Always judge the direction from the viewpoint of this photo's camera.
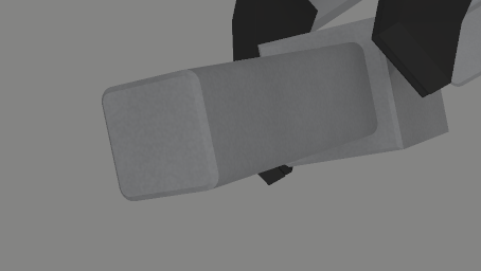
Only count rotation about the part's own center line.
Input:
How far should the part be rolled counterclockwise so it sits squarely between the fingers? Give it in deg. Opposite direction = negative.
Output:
19
